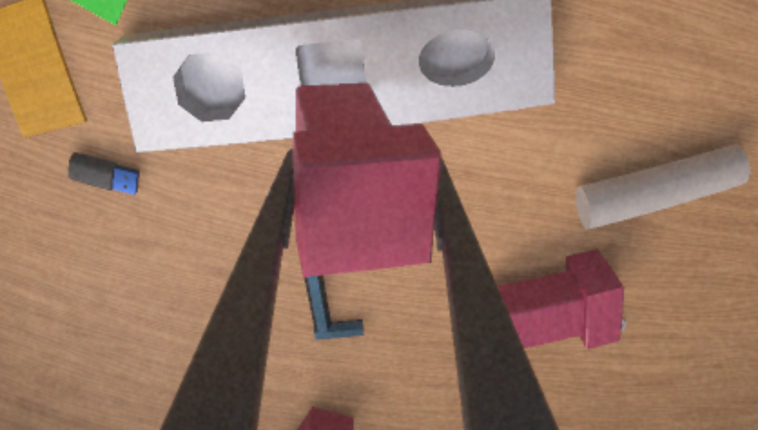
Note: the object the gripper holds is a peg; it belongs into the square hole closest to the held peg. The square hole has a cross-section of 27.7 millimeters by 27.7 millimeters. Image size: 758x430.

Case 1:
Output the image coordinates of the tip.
(333, 118)
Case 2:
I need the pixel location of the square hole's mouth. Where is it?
(331, 73)
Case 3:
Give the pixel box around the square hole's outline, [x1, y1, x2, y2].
[294, 38, 368, 108]
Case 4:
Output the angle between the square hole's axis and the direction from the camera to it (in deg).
17 degrees
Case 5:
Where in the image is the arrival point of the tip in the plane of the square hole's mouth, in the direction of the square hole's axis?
(334, 82)
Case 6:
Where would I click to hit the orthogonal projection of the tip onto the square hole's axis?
(330, 108)
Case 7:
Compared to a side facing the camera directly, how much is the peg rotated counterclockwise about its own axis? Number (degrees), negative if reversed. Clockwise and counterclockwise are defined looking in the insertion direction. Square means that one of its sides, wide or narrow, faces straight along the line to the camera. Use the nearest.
-18
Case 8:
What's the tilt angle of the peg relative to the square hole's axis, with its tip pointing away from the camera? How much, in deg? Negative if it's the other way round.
-5
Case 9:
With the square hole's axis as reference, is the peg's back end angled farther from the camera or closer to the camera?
Farther
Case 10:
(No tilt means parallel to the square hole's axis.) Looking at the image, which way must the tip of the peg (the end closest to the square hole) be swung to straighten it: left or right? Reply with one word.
right
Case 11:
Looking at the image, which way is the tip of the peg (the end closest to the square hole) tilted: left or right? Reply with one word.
left
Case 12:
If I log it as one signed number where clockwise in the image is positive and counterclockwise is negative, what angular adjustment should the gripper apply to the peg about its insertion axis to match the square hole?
-8°
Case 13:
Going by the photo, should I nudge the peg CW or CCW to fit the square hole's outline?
Nudge it 8° CCW.
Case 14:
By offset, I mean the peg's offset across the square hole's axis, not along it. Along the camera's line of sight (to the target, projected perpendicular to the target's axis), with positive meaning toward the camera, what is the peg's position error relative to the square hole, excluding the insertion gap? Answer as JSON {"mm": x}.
{"mm": -4}
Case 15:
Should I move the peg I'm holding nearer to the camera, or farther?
I should move it nearer.
